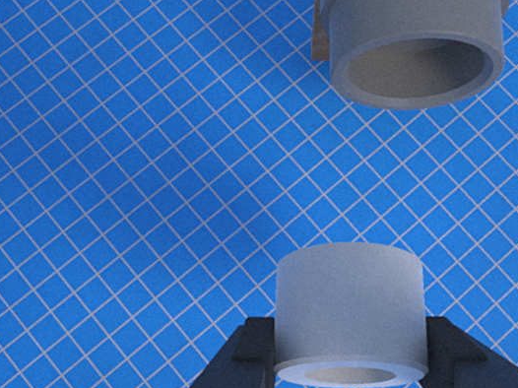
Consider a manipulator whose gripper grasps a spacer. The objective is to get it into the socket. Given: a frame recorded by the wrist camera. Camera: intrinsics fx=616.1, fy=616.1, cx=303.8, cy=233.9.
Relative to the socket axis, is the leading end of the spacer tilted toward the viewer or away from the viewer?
away
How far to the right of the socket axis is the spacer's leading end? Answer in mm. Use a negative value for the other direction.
-15.5
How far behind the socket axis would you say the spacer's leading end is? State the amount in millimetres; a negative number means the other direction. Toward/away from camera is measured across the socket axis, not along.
-6.1
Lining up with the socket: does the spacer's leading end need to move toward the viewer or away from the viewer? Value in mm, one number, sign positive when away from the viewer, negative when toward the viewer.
+6.1
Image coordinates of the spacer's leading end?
(348, 269)
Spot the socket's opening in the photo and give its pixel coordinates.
(415, 76)
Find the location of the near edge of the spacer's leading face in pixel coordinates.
(343, 242)
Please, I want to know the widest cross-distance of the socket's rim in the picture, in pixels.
139 px
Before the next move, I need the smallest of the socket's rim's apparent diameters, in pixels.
61 px
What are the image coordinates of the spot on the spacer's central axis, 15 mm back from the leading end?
(349, 341)
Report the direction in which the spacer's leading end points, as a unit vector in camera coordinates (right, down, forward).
[0.02, -0.92, 0.40]
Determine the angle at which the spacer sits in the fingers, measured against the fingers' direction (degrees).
61°
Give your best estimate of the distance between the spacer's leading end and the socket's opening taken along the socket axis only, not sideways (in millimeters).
44.9 mm
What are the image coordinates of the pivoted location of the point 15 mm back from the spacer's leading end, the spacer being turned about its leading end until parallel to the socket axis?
(350, 343)
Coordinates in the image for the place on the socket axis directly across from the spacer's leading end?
(423, 272)
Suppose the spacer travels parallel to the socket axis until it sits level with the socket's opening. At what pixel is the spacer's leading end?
(345, 68)
